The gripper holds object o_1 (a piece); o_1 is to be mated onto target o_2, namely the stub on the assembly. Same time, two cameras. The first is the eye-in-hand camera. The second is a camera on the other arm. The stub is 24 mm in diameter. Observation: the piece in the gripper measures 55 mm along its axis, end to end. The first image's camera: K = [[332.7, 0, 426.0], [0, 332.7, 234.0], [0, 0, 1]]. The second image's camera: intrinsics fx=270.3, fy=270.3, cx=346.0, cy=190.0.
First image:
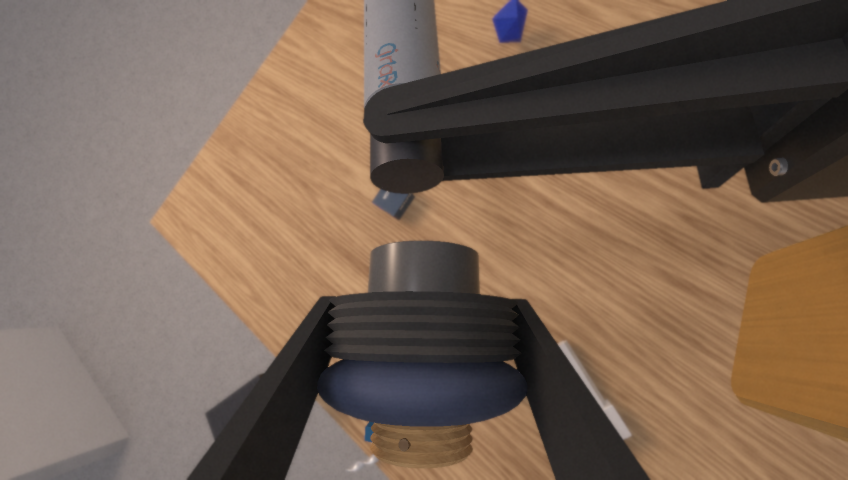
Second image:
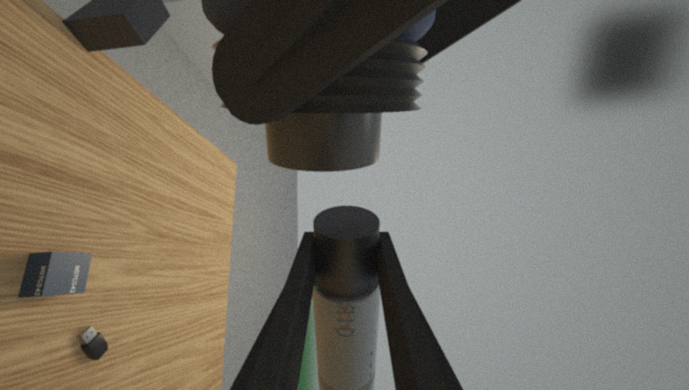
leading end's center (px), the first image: x=424, y=255
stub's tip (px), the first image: x=407, y=178
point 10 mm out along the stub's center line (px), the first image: x=408, y=206
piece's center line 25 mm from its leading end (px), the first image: x=423, y=337
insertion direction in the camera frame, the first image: [-0.06, -0.95, 0.31]
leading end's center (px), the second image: x=324, y=156
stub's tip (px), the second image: x=346, y=220
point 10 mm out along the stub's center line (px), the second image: x=346, y=195
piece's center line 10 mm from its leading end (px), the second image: x=324, y=124
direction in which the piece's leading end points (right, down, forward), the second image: [-0.01, 0.94, 0.35]
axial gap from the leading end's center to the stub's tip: 24.8 mm
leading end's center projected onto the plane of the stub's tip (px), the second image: x=326, y=224
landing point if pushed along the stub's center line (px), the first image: x=420, y=185
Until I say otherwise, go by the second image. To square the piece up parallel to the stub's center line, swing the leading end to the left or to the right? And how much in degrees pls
right, 1 degree
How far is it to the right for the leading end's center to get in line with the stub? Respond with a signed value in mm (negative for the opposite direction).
7.0
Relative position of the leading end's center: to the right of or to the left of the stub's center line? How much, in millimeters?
left, 7.0 mm
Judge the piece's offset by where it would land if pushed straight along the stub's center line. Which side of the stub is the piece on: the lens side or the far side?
the lens side
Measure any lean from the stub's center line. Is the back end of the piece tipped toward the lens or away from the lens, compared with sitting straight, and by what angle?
Away from the lens, 4°
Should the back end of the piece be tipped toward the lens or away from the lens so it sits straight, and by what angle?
Toward the lens, 4°
